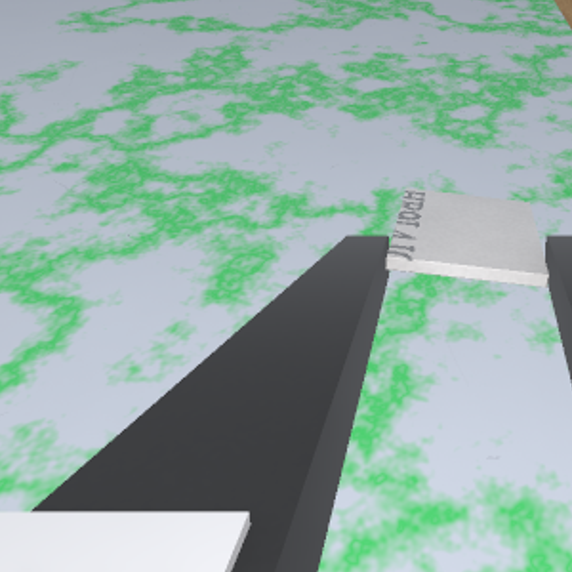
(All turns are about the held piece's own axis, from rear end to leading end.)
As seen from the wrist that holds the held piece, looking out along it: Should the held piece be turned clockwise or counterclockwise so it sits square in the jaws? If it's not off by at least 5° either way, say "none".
Counterclockwise

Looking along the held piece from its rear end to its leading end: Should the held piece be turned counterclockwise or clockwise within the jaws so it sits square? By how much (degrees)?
Counterclockwise, 7°

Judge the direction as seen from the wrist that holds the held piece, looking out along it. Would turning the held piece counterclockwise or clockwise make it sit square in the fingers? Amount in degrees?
Counterclockwise, 7°

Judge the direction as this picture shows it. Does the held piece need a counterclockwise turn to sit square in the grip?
Yes
